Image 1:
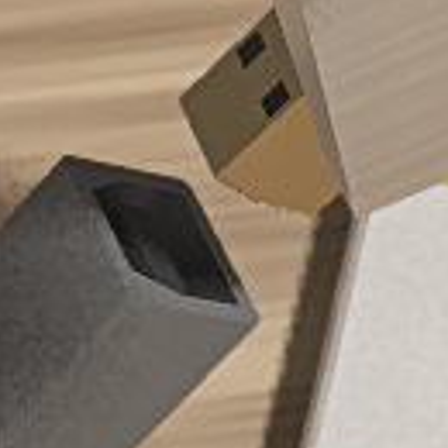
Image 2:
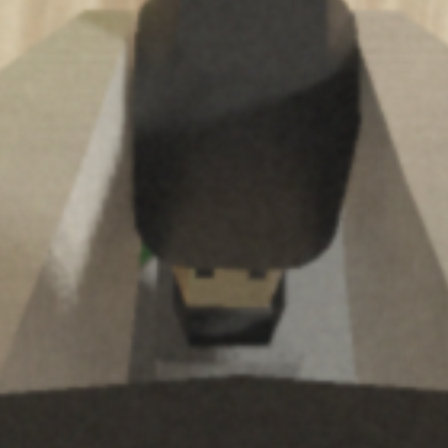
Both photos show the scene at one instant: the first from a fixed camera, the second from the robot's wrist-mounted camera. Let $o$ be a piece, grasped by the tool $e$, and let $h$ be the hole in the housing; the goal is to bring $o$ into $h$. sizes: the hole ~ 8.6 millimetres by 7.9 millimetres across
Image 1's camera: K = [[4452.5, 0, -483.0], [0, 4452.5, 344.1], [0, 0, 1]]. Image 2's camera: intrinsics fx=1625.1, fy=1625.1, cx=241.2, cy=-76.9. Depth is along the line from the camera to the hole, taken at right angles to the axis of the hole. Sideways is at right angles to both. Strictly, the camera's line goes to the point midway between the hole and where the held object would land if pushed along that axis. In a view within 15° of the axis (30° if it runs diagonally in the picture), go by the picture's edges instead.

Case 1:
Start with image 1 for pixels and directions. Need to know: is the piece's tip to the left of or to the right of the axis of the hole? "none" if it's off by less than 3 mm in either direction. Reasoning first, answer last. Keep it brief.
Tip at (238, 151), hole at (161, 239)
Gap along the axis ≈ 7.3 mm
Pushed straight in, it lands at (158, 237)
Its miss has a component of 3.5 px left
Scale that way ≈ 17.91 px/mm
Offset = 3.5 / 17.91 = 0.2 mm
=> none

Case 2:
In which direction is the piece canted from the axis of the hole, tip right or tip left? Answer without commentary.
left
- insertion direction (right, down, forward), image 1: [-0.53, 0.63, 0.57]
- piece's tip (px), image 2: (227, 259)
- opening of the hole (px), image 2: (229, 295)
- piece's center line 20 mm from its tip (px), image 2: (242, 120)
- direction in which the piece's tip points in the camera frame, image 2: [-0.05, 0.60, 0.80]
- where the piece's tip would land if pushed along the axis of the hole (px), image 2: (227, 297)
